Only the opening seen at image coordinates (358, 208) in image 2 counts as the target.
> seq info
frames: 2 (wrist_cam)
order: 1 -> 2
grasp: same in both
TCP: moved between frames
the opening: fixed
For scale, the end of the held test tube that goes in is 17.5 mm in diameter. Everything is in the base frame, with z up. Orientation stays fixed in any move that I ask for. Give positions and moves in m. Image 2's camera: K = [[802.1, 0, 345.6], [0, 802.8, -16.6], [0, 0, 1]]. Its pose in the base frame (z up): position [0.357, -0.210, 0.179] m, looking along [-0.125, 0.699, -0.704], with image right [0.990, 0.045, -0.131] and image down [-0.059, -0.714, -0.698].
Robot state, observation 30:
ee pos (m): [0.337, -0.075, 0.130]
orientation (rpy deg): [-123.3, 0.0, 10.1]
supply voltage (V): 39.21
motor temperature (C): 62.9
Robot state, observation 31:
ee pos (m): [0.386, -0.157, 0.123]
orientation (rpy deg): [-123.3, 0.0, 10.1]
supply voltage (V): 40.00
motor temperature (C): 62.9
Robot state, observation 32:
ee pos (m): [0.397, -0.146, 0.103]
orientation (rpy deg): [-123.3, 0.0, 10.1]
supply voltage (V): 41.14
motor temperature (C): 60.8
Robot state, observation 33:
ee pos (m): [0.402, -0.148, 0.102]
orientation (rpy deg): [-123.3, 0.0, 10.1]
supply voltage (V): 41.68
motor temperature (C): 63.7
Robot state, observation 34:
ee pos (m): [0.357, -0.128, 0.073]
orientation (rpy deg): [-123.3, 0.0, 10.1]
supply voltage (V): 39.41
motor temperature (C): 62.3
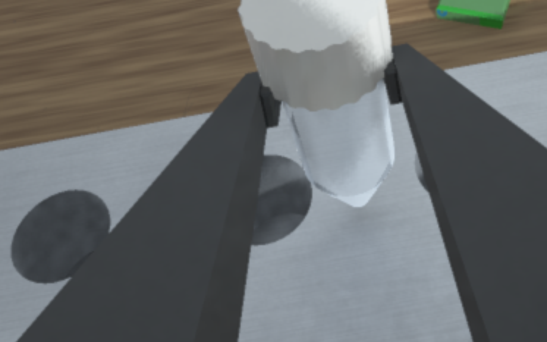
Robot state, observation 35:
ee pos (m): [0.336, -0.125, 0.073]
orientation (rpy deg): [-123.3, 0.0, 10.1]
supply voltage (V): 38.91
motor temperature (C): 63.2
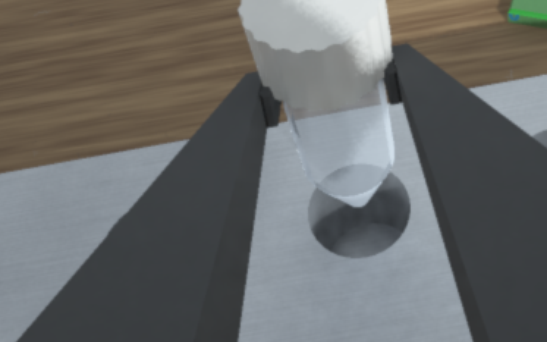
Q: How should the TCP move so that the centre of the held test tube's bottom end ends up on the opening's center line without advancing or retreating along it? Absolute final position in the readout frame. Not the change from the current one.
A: [0.336, -0.125, 0.073]
